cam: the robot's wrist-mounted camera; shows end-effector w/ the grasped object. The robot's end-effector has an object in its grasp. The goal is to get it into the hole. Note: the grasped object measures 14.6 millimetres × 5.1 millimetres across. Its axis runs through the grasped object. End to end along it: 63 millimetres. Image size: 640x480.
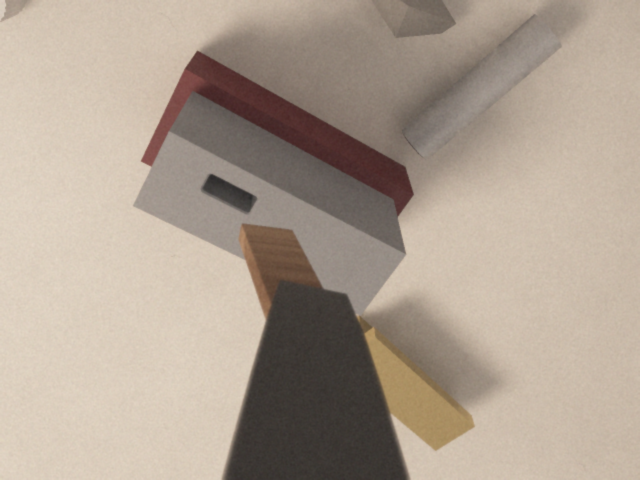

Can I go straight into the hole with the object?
No. Swing the object's rear end 13° to the left and 7° further from the camera, pivoting on its tip. Turn it 16° clockwise, as seen from its rear end. Move the object 12 mm to the left and 2 mm nearer to the camera. Then push it straight in.
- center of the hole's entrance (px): (229, 194)
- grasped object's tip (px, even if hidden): (265, 234)
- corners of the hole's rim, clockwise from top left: (210, 173), (258, 198), (248, 214), (201, 190)
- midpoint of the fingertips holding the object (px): (305, 309)
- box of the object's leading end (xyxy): [239, 224, 290, 244]
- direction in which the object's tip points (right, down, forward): [-0.24, -0.42, 0.88]
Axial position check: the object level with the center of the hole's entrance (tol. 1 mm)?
no
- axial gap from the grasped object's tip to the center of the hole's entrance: 16 mm
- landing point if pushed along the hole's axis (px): (269, 209)
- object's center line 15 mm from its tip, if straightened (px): (261, 262)
